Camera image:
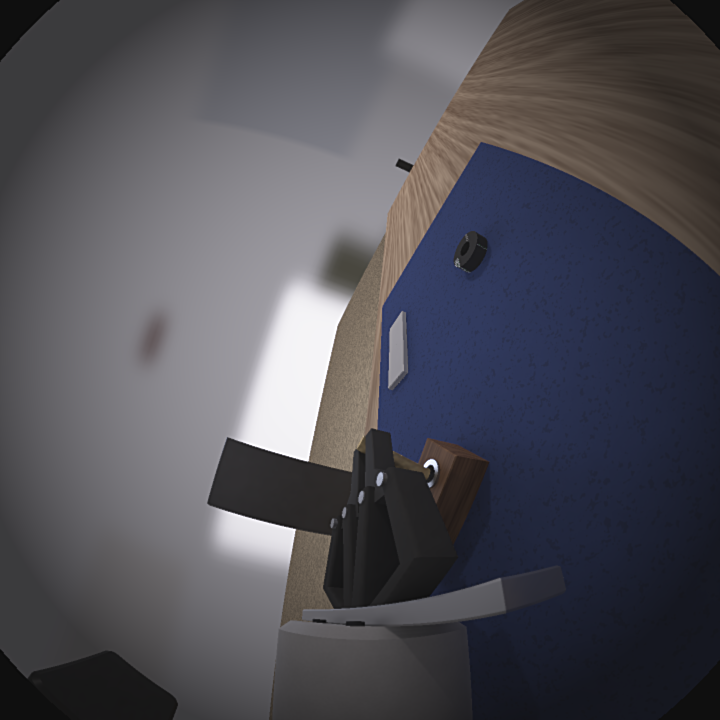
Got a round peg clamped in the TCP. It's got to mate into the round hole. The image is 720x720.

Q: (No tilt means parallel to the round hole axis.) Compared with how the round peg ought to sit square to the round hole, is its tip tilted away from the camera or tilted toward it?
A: Toward it
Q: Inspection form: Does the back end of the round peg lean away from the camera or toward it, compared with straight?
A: The back end leans 11.4° away from the camera.
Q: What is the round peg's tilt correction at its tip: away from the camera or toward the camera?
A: The tip needs 11.4° away from the camera.
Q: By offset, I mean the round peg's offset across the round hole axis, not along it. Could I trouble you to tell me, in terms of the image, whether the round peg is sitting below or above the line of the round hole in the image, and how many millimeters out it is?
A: Below, 1.3 mm
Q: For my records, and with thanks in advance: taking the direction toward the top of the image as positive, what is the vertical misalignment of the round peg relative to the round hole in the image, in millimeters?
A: -1.3 mm
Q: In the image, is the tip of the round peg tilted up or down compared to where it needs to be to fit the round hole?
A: down
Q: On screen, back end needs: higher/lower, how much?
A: Lower, 15.2°
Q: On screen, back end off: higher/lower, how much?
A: Higher, 15.2°
